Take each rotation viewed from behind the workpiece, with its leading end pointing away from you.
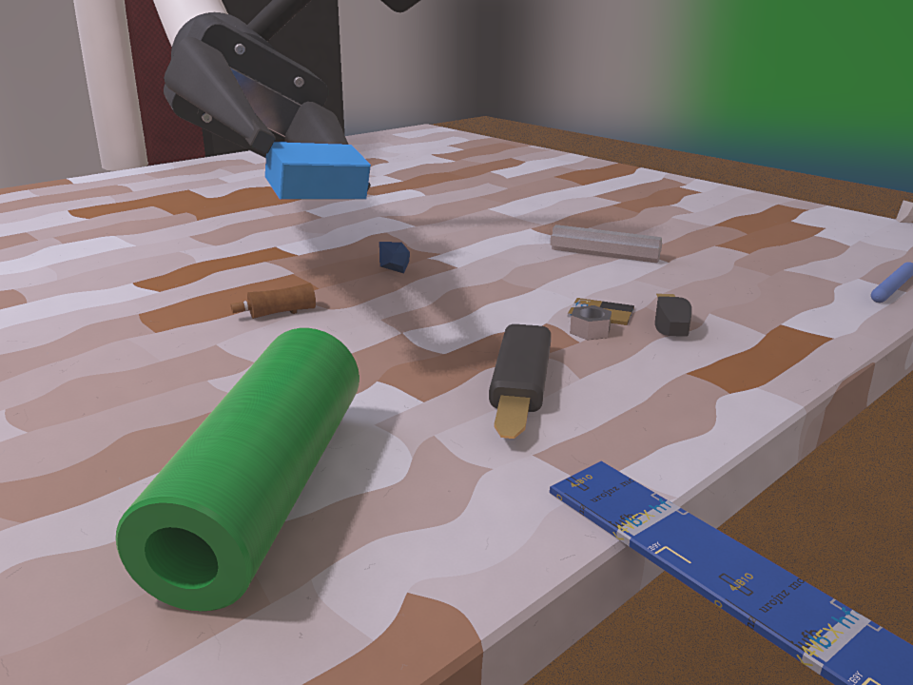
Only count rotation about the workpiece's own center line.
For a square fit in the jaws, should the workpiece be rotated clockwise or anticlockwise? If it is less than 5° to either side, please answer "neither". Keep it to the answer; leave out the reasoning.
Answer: Anticlockwise

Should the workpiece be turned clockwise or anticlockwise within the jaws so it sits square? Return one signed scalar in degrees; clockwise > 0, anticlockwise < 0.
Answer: -24.0
